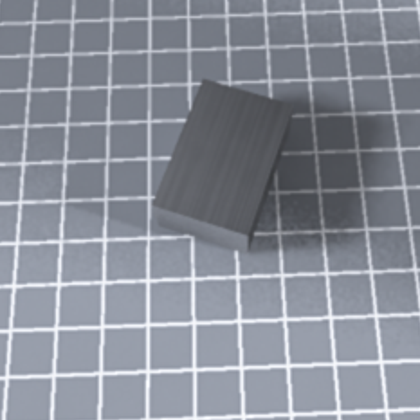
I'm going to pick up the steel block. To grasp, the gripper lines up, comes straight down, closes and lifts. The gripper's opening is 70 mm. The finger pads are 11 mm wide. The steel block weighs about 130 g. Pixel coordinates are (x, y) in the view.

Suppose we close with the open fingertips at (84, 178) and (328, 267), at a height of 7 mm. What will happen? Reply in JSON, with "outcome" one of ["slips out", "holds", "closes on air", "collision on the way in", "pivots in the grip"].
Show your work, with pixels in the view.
Way in: clear.
The fingers overlap it by 9 mm from their tips.
Width at the pads: 25 mm
Once gripped, the pads press on it head-on.
Weight: about 130 g
Center of mass: (225, 166), 17 mm horizontally from the middle of where it's gripped
The pads can hold that.
Answer: {"outcome": "holds"}
